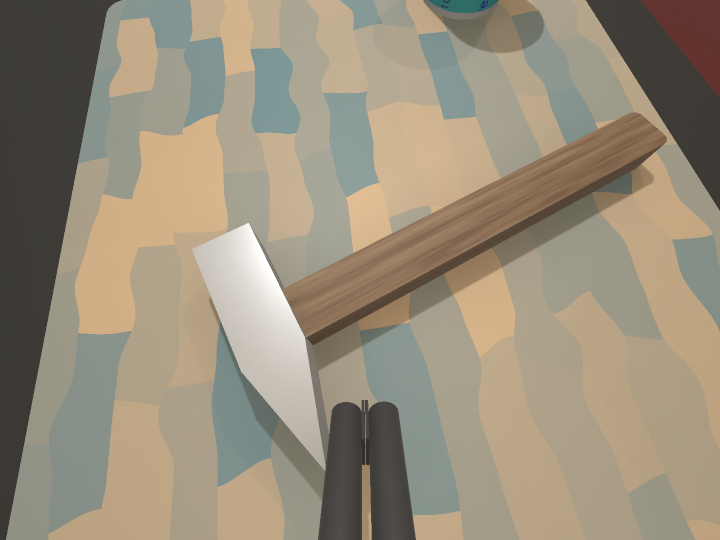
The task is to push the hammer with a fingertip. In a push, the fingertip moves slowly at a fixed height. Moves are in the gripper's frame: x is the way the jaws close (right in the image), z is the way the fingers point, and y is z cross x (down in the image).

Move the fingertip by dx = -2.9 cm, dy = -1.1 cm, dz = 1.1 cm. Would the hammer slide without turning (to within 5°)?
No.
